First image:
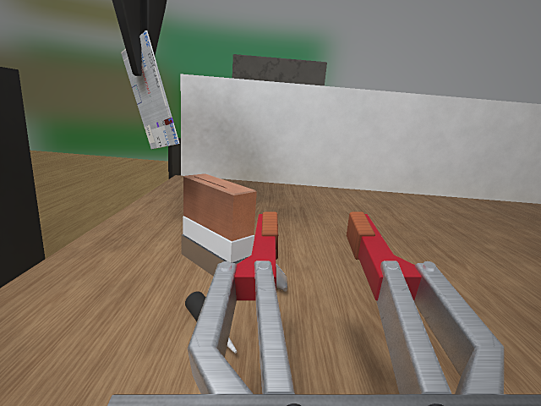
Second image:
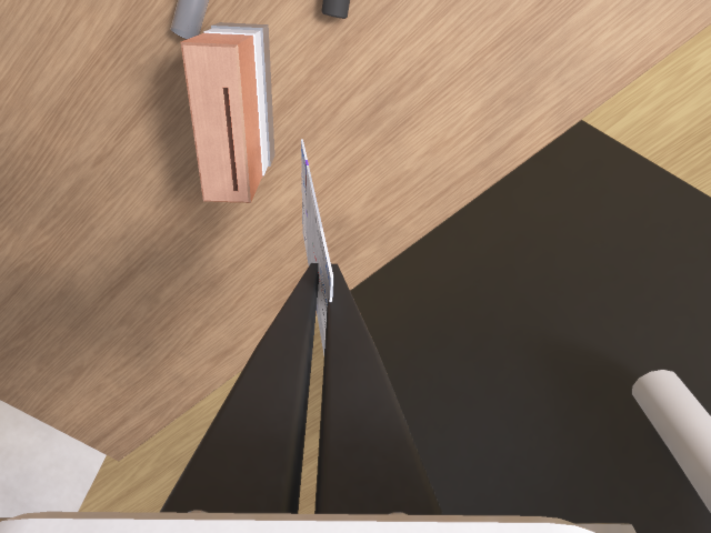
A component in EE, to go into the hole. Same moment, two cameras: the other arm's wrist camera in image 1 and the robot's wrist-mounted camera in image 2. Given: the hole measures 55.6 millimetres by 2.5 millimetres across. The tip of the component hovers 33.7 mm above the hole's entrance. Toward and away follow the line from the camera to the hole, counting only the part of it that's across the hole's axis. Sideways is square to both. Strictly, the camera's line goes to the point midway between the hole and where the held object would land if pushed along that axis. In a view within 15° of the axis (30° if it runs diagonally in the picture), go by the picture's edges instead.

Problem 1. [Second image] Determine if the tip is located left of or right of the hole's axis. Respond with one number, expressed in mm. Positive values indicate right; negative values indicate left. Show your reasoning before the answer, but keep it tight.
Tip at (302, 189), hole at (230, 142)
Gap along the axis ≈ 33.7 mm
Pushed straight in, it lands at (307, 165)
Its miss has a component of 79.5 px right
Scale that way ≈ 1.91 px/mm
Offset = 79.5 / 1.91 = 41.6 mm
Final answer: +41.6

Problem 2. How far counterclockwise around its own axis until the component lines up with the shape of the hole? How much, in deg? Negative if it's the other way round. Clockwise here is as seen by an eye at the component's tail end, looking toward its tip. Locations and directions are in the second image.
0

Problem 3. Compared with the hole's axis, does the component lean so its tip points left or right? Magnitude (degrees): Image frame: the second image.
left, 15°

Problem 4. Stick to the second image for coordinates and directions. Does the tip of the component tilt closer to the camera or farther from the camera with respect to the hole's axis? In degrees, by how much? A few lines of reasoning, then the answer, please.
Tip at (302, 189)
50 mm back along its center line: (316, 259)
If it were straight, that would be at (292, 238)
The difference has a component of 12.6 px farther from the camera
At about 2.16 px/mm, that's 12.6 / 2.16 = 5.8 mm
Its tail end leans asin(5.8 / 50) = 7° that way, so its tip points closer to the camera
Final answer: closer, 7°

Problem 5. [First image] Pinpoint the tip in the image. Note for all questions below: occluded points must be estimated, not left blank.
(164, 146)

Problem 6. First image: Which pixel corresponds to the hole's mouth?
(209, 181)

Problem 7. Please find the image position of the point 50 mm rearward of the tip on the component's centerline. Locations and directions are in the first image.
(146, 88)

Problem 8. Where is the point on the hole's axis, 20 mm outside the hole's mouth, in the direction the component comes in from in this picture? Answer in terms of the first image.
(209, 161)

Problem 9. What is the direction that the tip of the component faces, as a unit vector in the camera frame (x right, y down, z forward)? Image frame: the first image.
[0.21, 0.94, 0.26]

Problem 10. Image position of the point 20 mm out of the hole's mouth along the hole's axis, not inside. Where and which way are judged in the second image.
(222, 154)

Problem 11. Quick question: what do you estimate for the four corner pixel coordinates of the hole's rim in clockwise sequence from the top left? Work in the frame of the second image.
(222, 87), (227, 88), (237, 191), (233, 191)

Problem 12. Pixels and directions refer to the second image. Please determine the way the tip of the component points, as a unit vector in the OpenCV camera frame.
[-0.19, -0.70, 0.69]

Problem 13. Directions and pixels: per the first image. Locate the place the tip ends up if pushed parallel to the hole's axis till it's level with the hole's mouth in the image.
(165, 183)
